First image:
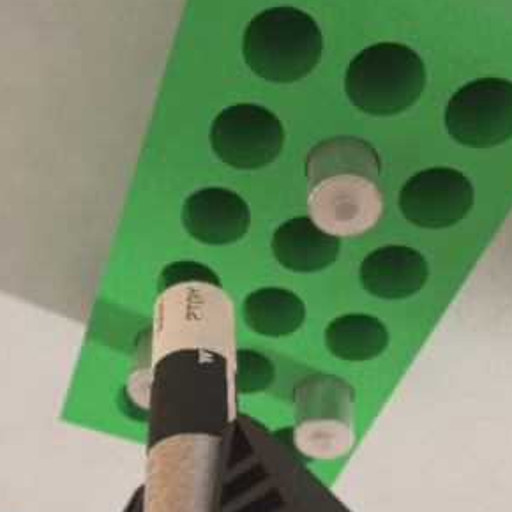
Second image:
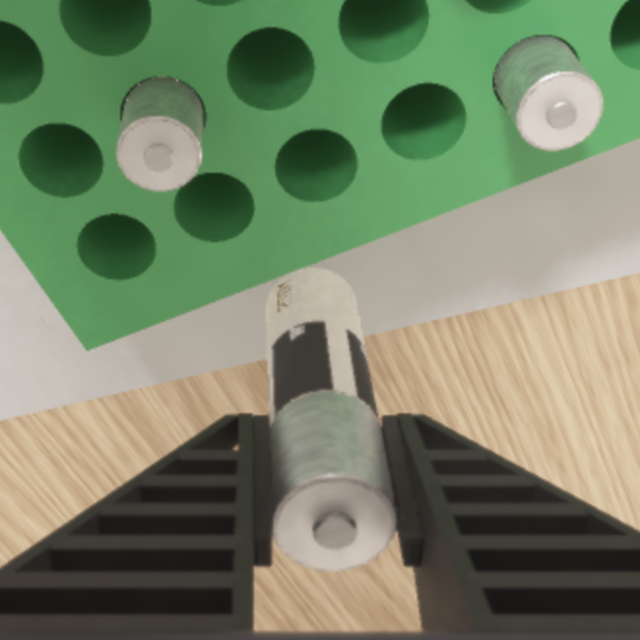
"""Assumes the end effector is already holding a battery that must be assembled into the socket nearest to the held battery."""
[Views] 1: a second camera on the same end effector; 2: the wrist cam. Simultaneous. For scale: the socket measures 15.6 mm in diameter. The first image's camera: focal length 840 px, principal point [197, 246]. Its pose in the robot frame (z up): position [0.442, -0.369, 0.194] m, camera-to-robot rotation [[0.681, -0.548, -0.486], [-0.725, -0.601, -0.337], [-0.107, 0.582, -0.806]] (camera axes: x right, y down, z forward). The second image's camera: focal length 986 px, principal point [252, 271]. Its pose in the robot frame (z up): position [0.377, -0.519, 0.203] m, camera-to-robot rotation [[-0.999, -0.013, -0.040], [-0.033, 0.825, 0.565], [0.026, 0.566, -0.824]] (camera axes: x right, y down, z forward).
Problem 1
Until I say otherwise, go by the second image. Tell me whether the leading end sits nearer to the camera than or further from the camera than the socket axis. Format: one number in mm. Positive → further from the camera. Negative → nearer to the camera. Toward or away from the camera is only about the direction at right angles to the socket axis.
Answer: 3.4

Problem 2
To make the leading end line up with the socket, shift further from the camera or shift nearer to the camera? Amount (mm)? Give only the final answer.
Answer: 3.4 mm nearer

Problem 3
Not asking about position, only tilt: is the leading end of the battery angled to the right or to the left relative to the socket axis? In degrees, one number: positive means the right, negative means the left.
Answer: 0

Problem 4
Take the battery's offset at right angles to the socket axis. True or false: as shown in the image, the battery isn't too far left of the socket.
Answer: False

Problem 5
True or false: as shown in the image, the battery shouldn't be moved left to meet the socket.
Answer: True

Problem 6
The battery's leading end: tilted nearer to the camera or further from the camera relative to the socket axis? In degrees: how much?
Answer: 7 degrees further

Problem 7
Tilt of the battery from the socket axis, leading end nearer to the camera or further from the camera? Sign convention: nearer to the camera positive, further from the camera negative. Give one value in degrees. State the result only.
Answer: -7
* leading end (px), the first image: [194, 309]
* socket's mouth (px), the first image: [215, 216]
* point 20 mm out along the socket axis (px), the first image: [207, 271]
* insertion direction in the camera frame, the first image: [0.11, -0.58, 0.81]
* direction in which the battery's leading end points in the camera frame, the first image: [0.00, -0.63, 0.77]
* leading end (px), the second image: [311, 306]
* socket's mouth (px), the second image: [316, 166]
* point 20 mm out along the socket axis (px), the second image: [325, 222]
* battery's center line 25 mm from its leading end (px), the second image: [320, 398]
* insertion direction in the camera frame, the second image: [-0.03, -0.57, 0.82]
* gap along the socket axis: 38.8 mm
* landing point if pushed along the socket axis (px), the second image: [295, 185]
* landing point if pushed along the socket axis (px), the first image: [213, 195]
